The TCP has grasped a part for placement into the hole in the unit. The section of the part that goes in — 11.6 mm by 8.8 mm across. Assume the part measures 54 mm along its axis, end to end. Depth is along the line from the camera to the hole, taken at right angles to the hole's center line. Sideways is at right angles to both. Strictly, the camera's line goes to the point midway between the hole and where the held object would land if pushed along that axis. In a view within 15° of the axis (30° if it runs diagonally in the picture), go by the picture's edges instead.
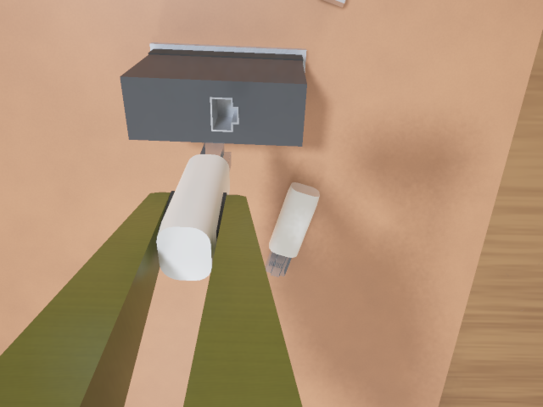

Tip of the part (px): (215, 157)
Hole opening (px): (221, 114)
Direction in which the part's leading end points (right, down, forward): [0.01, -0.49, 0.87]
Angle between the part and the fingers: 9°
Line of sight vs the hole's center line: 21°
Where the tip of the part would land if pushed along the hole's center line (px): (222, 134)
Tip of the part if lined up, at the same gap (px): (214, 135)

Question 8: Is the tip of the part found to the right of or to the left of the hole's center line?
Right

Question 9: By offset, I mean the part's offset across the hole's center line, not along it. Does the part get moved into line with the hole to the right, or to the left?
left

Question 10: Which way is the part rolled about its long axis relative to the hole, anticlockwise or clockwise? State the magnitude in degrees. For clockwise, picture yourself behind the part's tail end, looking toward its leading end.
0°

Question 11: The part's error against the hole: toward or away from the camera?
Away

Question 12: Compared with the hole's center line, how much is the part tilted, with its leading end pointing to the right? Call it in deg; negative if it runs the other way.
0
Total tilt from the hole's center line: 0°
